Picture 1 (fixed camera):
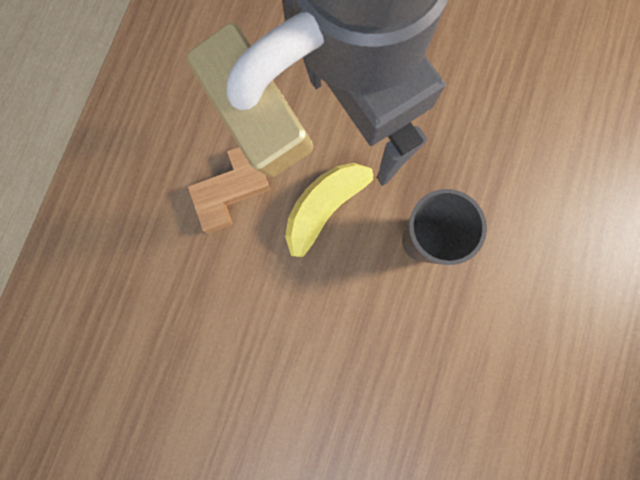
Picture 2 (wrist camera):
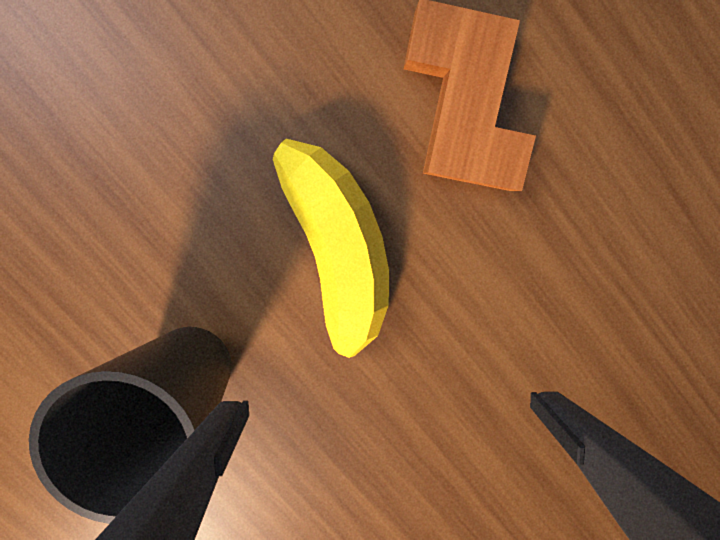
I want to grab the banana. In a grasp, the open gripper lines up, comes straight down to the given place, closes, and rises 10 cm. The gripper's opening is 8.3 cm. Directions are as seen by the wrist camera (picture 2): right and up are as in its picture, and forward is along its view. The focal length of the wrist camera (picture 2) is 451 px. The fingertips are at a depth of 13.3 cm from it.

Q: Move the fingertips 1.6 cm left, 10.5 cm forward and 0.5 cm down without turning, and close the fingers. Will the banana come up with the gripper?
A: No

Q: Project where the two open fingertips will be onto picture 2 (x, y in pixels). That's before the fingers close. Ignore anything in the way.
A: (268, 355) and (425, 351)

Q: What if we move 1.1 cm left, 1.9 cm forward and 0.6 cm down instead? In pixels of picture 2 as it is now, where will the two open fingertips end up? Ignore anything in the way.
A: (230, 409) and (477, 401)

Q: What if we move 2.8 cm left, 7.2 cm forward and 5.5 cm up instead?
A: (227, 238) and (409, 234)

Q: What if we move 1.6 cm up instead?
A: (249, 351) and (529, 344)
